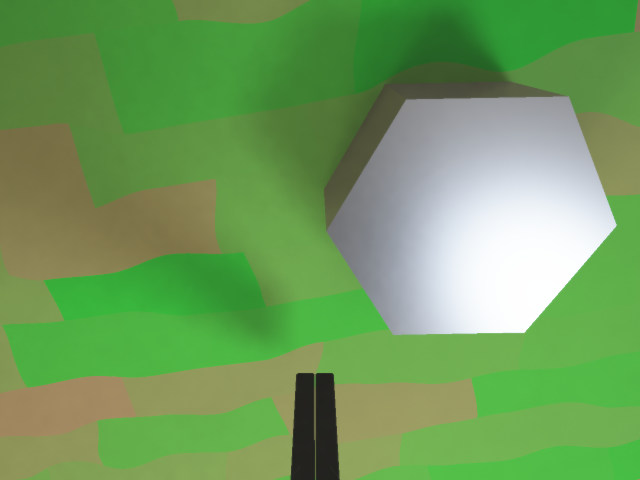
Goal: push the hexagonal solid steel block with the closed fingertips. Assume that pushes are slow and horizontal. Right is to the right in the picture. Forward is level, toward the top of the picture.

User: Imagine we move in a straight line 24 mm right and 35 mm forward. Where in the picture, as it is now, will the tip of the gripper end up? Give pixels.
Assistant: [403, 296]

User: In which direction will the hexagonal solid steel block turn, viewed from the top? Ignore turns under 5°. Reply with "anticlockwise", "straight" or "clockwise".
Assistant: straight
